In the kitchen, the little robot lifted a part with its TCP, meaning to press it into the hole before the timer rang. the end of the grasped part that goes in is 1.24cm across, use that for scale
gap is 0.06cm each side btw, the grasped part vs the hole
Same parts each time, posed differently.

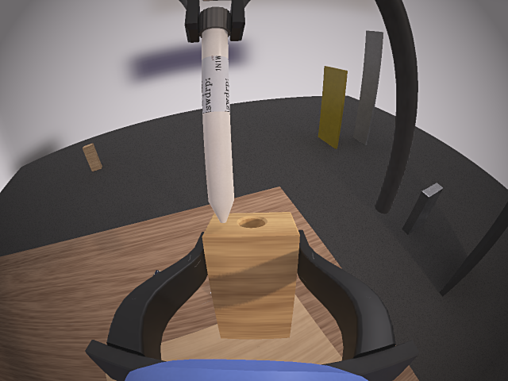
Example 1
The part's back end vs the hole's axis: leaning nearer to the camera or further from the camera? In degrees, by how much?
2 degrees further

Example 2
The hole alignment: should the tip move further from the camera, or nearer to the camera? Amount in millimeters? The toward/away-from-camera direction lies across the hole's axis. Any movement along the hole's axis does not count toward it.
4.5 mm further
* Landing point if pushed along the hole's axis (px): (223, 226)

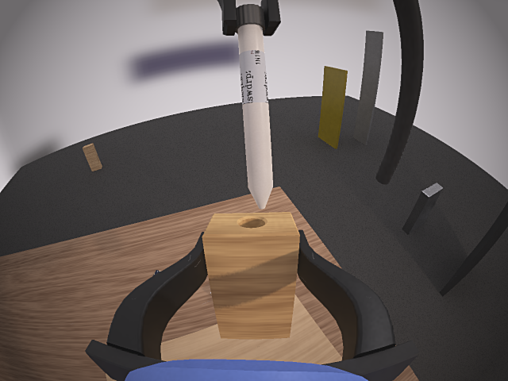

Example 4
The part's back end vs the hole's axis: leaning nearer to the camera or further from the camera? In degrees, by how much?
1 degree further

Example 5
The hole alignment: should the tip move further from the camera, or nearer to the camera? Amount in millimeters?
1.3 mm nearer
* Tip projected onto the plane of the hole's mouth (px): (262, 220)

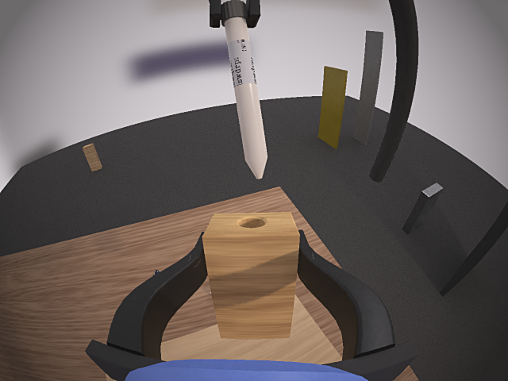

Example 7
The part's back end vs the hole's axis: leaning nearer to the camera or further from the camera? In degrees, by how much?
1 degree nearer

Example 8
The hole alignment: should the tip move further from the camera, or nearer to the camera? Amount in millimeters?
15.6 mm nearer
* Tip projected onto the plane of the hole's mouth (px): (260, 210)

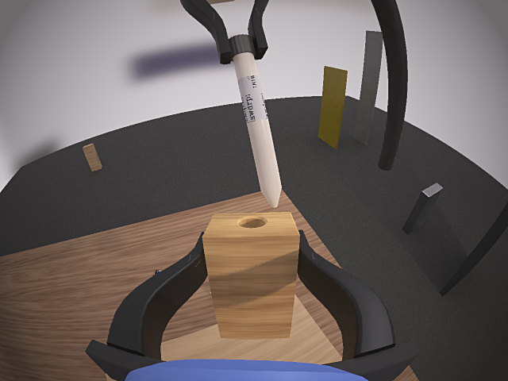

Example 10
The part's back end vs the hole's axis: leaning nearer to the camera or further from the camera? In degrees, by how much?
2 degrees further

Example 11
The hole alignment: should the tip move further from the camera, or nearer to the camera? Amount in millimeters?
20.7 mm nearer
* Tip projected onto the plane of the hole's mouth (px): (274, 207)

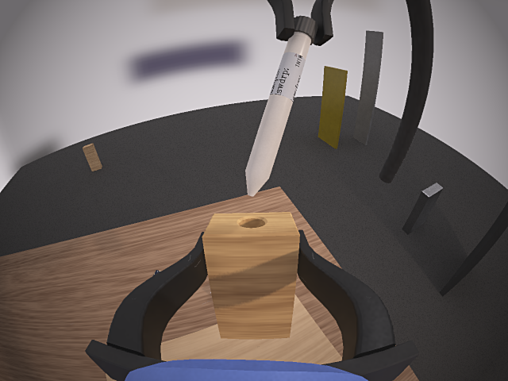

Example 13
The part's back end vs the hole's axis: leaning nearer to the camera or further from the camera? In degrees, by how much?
7 degrees further

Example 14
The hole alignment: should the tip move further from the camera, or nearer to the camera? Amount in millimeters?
1.8 mm nearer
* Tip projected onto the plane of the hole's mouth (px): (251, 220)

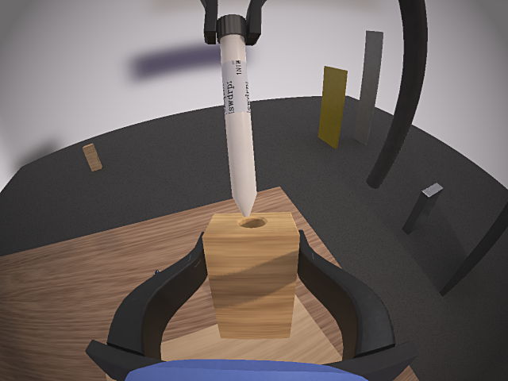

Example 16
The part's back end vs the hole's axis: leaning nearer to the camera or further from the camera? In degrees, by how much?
2 degrees further

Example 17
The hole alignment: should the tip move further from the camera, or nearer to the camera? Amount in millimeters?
1.6 mm nearer
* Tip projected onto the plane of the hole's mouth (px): (246, 220)
